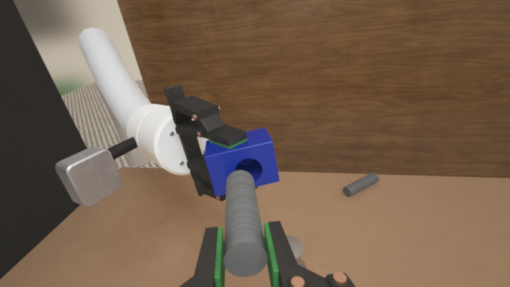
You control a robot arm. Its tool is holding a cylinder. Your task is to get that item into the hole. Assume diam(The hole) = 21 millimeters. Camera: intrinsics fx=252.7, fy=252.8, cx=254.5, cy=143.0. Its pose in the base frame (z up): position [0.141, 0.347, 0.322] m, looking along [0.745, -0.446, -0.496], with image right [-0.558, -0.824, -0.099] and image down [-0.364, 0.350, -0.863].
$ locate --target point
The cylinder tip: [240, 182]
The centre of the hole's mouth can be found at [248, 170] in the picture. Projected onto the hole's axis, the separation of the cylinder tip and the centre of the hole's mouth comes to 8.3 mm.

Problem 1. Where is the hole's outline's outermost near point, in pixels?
[246, 158]

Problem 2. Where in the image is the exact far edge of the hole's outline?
[251, 182]

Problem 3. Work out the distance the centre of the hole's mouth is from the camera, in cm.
19.4 cm

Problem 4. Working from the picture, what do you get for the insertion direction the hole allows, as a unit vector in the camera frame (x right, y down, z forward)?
[-0.13, -0.35, 0.93]

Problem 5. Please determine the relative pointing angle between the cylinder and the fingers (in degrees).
0.0 degrees

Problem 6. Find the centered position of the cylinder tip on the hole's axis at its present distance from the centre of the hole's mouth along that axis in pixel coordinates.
[250, 175]

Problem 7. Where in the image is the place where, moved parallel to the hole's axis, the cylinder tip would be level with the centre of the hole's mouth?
[239, 177]

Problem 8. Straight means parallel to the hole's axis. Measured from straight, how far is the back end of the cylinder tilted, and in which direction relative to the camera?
1.7°, toward the camera

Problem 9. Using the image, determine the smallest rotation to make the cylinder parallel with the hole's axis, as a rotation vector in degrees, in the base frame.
[0, -2, 2]

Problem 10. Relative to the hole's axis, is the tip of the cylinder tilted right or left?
Right

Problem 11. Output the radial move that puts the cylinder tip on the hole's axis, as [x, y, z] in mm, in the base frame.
[-2.9, -7.4, 4.0]

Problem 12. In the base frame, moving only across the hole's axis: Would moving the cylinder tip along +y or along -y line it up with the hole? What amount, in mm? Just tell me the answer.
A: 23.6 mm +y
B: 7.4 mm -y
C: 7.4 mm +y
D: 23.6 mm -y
B

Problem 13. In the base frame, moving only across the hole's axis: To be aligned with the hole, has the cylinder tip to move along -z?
No

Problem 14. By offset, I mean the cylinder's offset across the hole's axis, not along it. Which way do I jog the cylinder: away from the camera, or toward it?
toward
